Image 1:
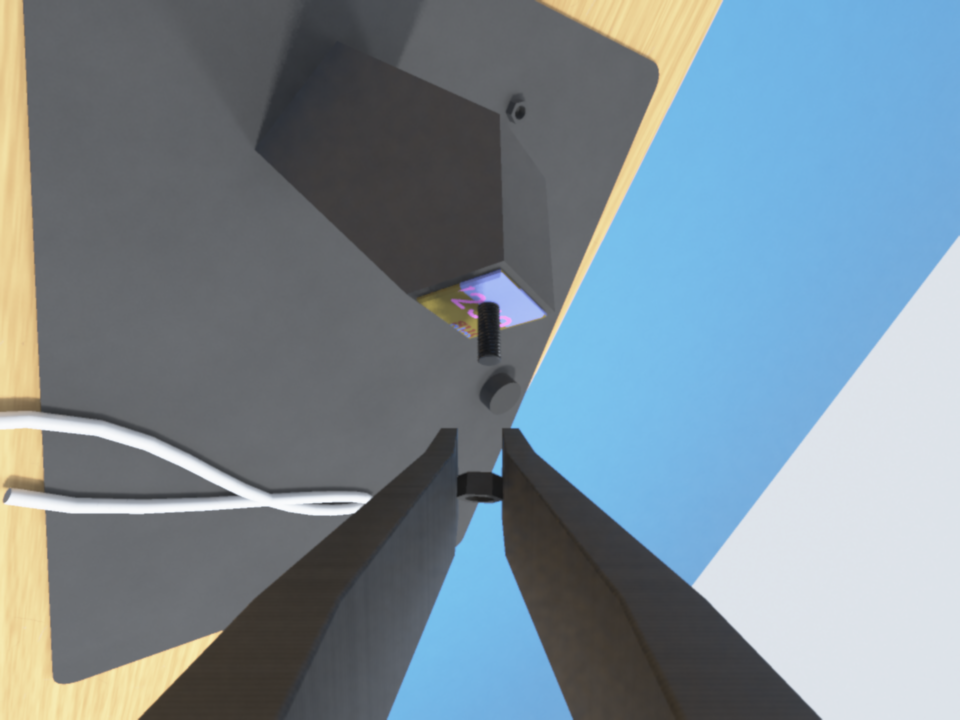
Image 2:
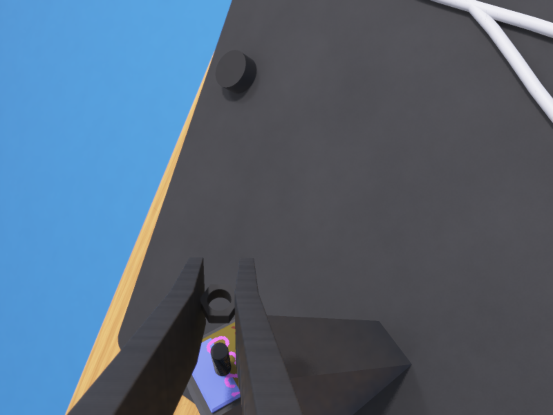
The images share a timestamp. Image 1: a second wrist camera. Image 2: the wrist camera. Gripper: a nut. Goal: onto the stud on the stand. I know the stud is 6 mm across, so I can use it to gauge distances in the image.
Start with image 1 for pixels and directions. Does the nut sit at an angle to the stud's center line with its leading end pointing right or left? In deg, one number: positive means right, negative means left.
+3
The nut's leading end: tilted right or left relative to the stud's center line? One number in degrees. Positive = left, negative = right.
-3
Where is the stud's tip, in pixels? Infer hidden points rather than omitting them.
[489, 361]
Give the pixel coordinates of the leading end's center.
[480, 476]
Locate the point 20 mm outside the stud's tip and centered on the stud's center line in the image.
[490, 440]
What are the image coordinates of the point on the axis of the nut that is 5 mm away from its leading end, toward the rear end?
[479, 498]
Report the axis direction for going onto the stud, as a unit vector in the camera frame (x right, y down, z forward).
[-0.01, -0.91, 0.41]
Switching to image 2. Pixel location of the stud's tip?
[219, 350]
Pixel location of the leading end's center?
[219, 308]
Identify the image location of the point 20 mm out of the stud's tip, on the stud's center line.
[213, 323]
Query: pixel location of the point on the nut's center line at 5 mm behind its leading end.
[219, 299]
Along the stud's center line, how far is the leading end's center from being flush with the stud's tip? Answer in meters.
0.0281 m
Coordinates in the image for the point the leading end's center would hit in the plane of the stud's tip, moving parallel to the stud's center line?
[226, 347]
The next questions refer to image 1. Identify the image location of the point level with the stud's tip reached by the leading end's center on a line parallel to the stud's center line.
[479, 363]
